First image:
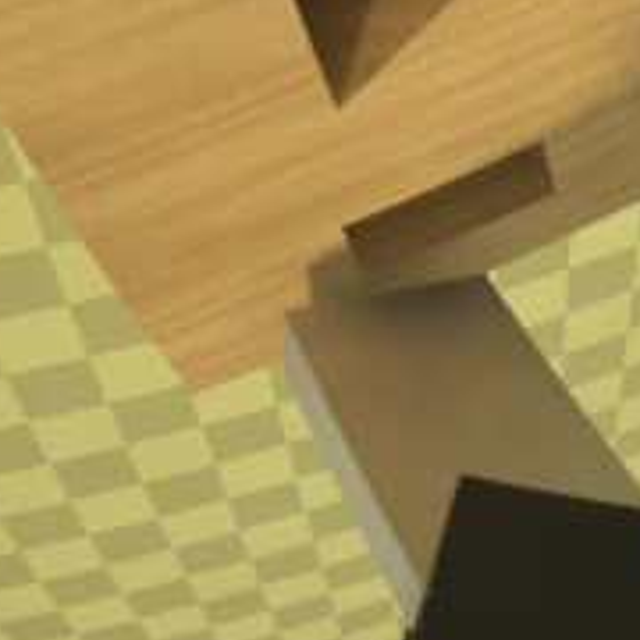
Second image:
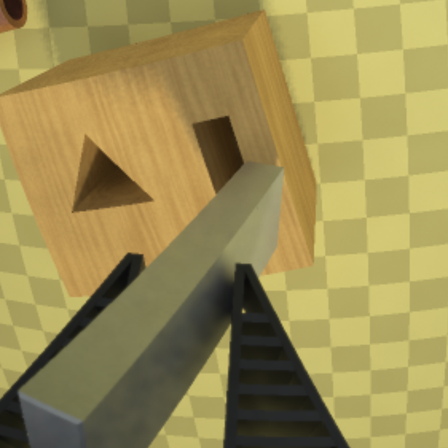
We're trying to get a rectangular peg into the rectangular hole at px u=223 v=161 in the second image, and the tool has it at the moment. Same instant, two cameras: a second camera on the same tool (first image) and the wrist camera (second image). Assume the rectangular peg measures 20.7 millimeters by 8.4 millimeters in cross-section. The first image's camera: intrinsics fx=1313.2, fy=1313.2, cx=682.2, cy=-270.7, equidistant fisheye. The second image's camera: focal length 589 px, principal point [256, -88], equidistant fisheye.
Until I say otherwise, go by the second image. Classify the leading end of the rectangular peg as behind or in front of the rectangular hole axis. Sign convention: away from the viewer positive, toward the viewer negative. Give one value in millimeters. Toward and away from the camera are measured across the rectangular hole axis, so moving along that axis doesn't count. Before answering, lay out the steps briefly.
The second image: tip at [262, 204], rectangular hole at [223, 161]
The first image: tip at [383, 321], rectangular hole at [452, 210]
Let g be the gap along the axis, d the offset away from the second image's camera, and s the offset to the right in the second image
s ≈ 11.3 mm
In the second image it looks 5.8 mm out along the axis: 0.41 g + 0.91 d - 0.09 s = 5.8
In the first image it looks 6.8 mm out along the axis: 0.8 g - 0.37 d + 0.48 s = 6.8
Solving: g = 4.3 mm, d = 5.6 mm
Answer: 5.6

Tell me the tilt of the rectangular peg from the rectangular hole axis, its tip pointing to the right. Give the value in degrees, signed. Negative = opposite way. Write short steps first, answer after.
Tip at [262, 204]
50 mm back along its center line: [165, 333]
If it were straight, that would be at [228, 345]
The difference has a component of 62.8 px to the left
At about 6.75 px/mm, that's 62.8 / 6.75 = 9.3 mm
Its rear end leans asin(9.3 / 50) = 11° that way, so its tip points to the right
Answer: 11

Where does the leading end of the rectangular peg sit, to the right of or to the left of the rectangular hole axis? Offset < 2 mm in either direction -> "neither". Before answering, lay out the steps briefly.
Tip at [262, 204], rectangular hole at [223, 161]
Gap along the axis ≈ 4.4 mm
Pushed straight in, it lands at [264, 196]
Its miss has a component of 49.7 px to the right
Scale that way ≈ 4.39 px/mm
Offset = 49.7 / 4.39 = 11.3 mm
Answer: Right

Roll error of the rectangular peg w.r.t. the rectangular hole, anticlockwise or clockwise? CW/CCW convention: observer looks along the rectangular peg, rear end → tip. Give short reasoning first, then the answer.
Across its tip, its midline runs from [246, 201] to [279, 207]
Matched to the rectangular hole, that would run from [247, 206] to [278, 202]
So it's rolled about 20° clockwise
Answer: Clockwise
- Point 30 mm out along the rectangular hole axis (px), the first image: [590, 454]
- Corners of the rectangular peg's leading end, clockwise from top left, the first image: [285, 310], [478, 274], [474, 329], [288, 367]
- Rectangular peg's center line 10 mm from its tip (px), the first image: [421, 387]
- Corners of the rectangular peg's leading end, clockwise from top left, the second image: [249, 162], [282, 168], [275, 243], [244, 237]
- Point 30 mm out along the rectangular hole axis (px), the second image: [196, 221]
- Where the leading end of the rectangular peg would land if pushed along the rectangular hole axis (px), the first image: [368, 288]

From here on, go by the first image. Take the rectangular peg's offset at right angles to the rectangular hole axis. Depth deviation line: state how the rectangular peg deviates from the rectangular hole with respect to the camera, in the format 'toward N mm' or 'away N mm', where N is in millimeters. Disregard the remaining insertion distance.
away 6.1 mm

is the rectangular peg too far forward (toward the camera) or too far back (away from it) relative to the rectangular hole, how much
too far back, 6.1 mm
